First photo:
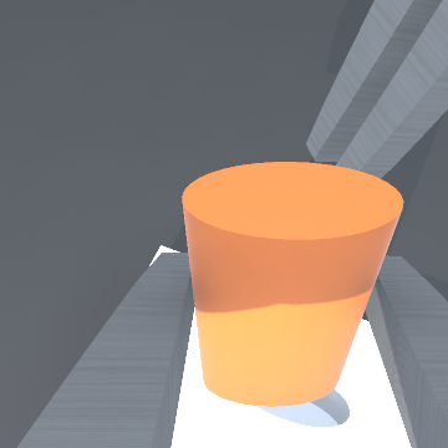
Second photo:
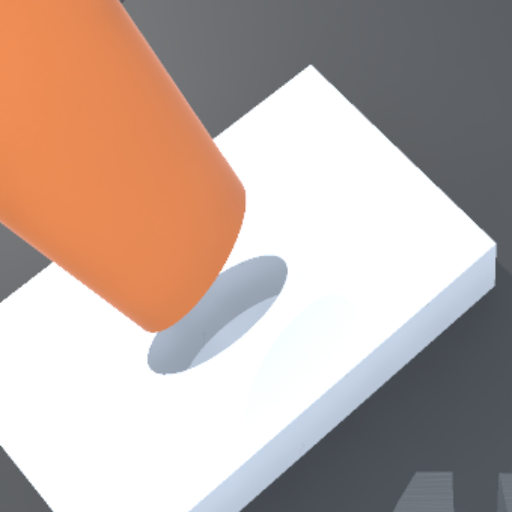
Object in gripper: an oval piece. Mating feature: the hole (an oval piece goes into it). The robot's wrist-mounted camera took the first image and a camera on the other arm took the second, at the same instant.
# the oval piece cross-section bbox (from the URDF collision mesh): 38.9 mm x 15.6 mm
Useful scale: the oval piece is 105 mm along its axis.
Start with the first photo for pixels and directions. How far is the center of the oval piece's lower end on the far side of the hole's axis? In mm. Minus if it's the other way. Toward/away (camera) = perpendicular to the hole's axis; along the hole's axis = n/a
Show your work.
The first photo: bottom at (270, 379), hole at (288, 392)
The second photo: bottom at (192, 253), hole at (218, 313)
Let g be the gap along the axis, d the offset away from the first photo's camera, and s the offset to the right in the first photo
s ≈ -5.5 mm
In the first photo it looks 3.2 mm out along the axis: 0.33 g + 0.94 d + 0.03 s = 3.2
In the second photo it looks 13.3 mm out along the axis: 0.44 g - 0.84 d - 0.31 s = 13.3
Solving: g = 19.9 mm, d = -3.4 mm
So: -3.4

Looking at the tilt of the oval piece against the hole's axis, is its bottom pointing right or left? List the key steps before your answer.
Bottom at (270, 379)
50 mm back along its center line: (279, 314)
If it were straight, that would be at (273, 303)
The difference has a component of 6.3 px right
At about 4.26 px/mm, that's 6.3 / 4.26 = 1.5 mm
Its back end leans asin(1.5 / 50) = 2° that way, so its bottom points left
So: Left

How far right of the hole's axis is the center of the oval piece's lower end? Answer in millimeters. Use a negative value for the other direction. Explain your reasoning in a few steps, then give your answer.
Bottom at (270, 379), hole at (288, 392)
Gap along the axis ≈ 20.0 mm
Pushed straight in, it lands at (270, 402)
Its miss has a component of 17.9 px left
Scale that way ≈ 3.24 px/mm
Offset = 17.9 / 3.24 = 5.5 mm
So: -5.5

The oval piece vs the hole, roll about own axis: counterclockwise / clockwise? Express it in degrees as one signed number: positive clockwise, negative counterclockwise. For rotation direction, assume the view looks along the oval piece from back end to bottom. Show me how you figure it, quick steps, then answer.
Across its bottom, its midline runs from (204, 378) to (336, 379)
Matched to the hole, that would run from (210, 354) to (332, 404)
So it's rolled about 22° counterclockwise
So: -22

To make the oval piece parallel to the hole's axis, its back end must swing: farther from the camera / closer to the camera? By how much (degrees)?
Farther, 3 degrees

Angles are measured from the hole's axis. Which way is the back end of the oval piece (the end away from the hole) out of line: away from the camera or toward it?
Toward it

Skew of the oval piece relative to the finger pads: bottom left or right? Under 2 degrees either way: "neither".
neither
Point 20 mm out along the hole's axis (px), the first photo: (290, 368)
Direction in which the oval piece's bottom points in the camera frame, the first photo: [-0.06, 0.54, 0.84]
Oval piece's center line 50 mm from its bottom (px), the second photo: (73, 125)
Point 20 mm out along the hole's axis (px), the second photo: (191, 281)
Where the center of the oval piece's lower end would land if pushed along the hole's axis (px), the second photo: (219, 287)
